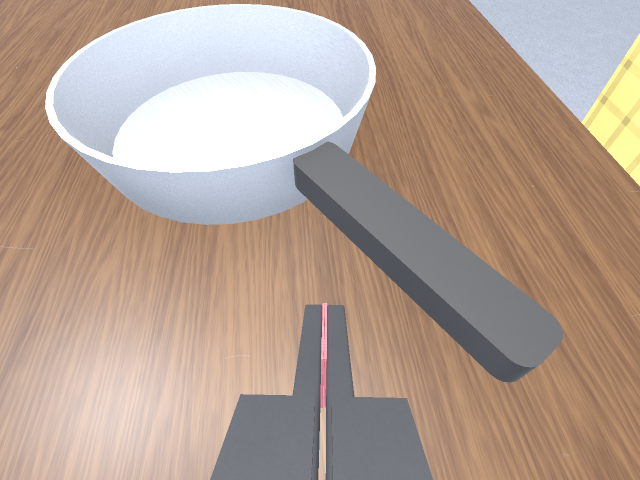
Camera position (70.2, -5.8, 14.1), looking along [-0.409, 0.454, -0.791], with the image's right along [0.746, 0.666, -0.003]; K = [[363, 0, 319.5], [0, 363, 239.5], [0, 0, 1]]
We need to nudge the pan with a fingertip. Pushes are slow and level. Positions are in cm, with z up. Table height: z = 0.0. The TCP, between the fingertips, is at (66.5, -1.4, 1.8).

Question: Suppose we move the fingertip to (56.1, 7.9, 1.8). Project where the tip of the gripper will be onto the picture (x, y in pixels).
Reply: (297, 107)

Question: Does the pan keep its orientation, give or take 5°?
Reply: No.

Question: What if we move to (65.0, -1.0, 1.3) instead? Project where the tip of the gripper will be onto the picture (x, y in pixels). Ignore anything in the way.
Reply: (304, 295)
